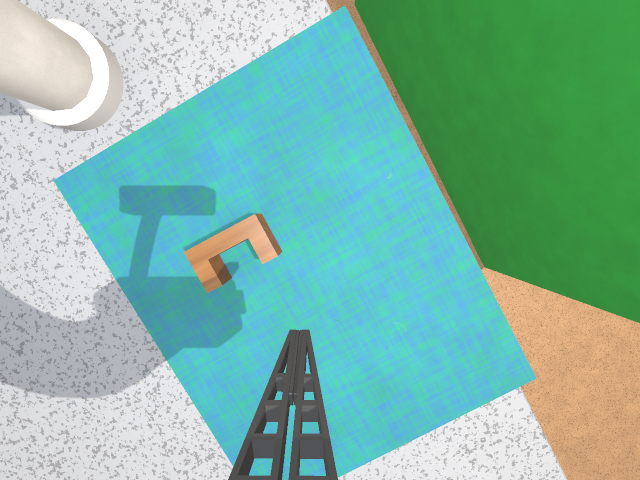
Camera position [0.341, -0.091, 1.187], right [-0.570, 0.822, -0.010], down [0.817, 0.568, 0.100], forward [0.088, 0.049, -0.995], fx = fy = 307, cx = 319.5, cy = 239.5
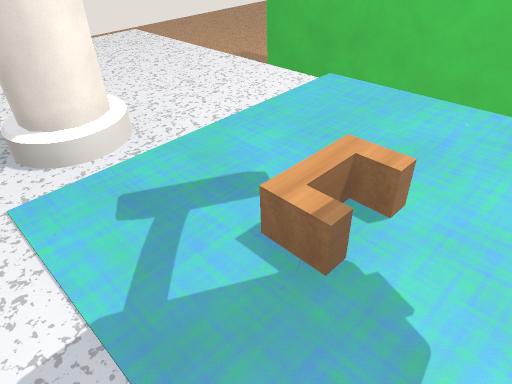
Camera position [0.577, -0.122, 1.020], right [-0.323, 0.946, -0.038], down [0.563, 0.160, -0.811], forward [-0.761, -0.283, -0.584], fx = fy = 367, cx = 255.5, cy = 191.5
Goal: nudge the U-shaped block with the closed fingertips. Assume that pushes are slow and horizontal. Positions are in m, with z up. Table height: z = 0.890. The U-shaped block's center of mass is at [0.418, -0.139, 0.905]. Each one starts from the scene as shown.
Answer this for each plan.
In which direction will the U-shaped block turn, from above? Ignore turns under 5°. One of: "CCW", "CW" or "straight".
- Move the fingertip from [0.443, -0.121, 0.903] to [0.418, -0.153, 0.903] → CW
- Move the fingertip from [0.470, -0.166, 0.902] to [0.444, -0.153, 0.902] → straight
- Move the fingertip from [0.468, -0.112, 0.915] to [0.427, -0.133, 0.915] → straight
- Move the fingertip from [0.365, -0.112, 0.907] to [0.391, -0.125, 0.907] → straight
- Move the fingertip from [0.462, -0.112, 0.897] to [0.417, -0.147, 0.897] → CW
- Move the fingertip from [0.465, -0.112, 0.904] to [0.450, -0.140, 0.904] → CW
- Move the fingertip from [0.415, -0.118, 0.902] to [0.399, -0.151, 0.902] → CCW
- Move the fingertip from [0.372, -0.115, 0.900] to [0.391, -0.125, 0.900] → straight
